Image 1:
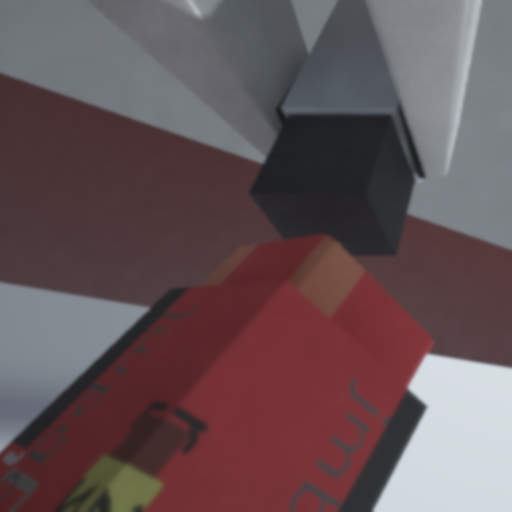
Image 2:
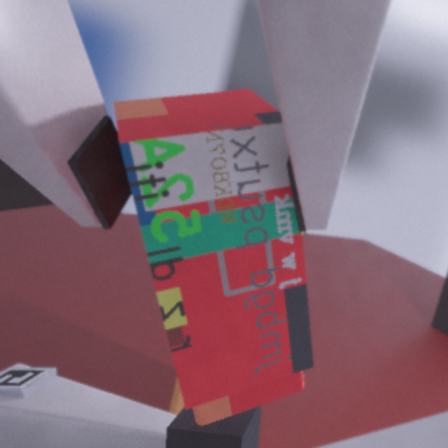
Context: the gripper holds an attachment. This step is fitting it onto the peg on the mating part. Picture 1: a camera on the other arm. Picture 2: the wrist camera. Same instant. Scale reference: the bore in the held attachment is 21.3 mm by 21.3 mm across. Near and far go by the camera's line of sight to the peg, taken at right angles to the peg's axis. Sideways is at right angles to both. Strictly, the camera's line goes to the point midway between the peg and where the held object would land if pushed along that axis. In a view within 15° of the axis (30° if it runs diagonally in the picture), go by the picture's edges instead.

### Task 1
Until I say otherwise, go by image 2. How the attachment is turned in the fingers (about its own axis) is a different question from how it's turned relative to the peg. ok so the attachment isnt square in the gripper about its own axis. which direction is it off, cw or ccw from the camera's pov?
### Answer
ccw
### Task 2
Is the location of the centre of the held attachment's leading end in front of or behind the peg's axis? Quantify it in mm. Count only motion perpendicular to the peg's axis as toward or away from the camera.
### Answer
behind, 1.4 mm
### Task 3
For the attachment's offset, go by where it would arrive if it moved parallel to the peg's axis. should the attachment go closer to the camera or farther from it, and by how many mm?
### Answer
closer to the camera, 1.4 mm
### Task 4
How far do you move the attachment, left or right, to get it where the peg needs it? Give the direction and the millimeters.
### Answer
5.7 mm left
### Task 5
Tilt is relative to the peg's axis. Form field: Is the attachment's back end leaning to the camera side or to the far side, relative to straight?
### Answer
The back end leans 16° to the camera side.
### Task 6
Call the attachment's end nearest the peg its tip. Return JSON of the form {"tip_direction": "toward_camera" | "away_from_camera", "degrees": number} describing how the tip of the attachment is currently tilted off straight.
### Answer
{"tip_direction": "away_from_camera", "degrees": 16}
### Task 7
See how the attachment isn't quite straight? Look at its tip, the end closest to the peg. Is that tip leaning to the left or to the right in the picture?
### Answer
Right
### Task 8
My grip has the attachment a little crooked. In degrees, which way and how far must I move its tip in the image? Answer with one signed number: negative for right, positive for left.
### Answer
11°
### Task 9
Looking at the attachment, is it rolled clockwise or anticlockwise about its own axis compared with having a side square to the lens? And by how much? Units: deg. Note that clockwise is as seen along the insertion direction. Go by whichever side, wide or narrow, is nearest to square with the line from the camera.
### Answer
anticlockwise, 7°
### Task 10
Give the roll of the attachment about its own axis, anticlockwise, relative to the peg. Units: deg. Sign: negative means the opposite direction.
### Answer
+29
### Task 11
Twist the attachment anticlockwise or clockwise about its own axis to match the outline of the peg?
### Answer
clockwise
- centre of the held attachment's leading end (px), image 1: (336, 294)
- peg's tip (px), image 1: (328, 227)
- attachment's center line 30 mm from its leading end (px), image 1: (199, 473)
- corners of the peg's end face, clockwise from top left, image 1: (248, 193), (365, 193), (396, 256), (296, 255)
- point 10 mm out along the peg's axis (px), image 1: (310, 276)
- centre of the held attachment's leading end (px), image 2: (241, 374)
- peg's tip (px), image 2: (217, 412)
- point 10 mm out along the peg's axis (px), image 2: (219, 379)
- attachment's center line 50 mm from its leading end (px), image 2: (213, 211)
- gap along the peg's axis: 10.7 mm
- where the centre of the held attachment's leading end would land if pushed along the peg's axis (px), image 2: (239, 409)
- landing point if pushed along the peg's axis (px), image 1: (353, 242)
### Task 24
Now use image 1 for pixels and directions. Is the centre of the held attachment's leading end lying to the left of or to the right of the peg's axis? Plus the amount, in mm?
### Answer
right, 5.0 mm
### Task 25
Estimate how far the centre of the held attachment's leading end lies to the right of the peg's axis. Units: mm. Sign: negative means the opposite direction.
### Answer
+5.0
